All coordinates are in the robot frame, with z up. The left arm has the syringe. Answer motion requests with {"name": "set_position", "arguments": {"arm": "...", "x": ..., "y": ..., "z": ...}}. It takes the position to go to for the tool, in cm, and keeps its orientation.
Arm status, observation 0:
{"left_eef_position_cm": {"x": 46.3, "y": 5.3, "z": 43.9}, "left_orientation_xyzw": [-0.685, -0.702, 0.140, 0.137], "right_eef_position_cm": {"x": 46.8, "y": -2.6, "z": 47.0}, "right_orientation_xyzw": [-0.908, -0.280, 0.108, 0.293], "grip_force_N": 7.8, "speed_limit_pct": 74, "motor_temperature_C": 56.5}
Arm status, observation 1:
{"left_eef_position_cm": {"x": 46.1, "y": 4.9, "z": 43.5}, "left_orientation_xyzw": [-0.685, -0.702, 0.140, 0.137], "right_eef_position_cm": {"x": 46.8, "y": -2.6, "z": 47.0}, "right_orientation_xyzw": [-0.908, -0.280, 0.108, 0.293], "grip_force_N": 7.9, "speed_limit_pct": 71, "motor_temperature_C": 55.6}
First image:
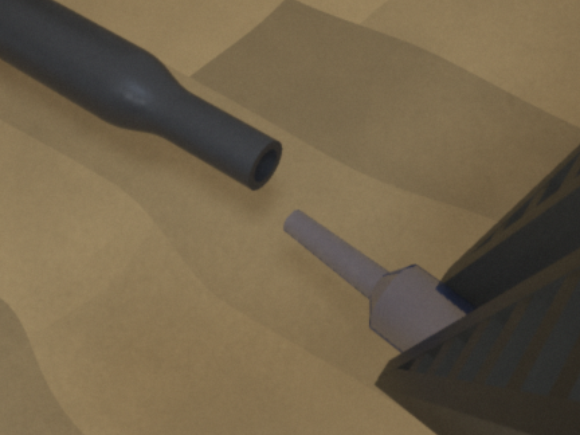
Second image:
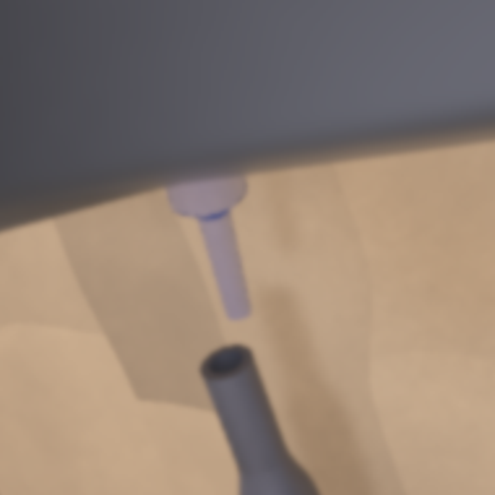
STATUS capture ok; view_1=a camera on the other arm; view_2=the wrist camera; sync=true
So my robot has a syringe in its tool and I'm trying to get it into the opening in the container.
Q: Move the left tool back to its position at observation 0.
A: {"name": "set_position", "arguments": {"arm": "left", "x": 46.3, "y": 5.3, "z": 43.9}}

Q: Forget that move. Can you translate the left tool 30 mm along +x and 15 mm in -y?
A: {"name": "set_position", "arguments": {"arm": "left", "x": 49.1, "y": 3.4, "z": 43.5}}
